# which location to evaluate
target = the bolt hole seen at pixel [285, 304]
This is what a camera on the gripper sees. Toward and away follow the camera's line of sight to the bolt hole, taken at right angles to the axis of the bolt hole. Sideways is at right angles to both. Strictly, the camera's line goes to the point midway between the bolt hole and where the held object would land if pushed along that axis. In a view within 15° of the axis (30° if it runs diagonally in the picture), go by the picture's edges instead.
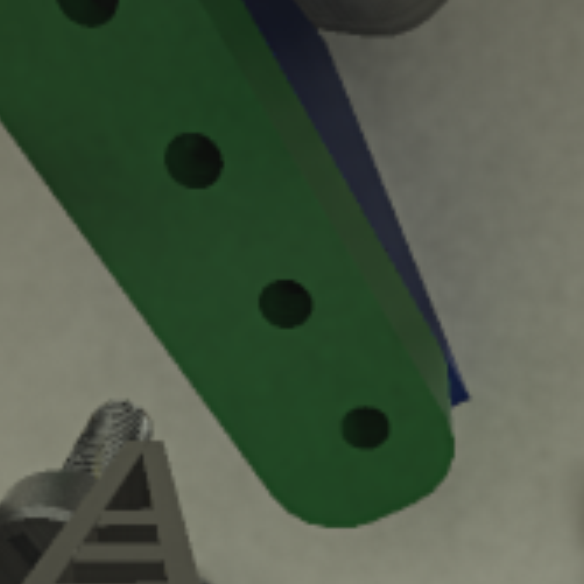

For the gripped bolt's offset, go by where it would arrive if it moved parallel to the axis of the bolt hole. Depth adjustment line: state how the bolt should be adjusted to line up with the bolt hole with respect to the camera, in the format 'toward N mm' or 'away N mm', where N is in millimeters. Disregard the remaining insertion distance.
away 1.4 mm
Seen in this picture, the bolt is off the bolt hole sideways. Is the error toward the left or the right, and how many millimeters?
Toward the left, 12.6 mm
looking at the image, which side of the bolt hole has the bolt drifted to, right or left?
left
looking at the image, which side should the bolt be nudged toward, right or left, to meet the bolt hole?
right
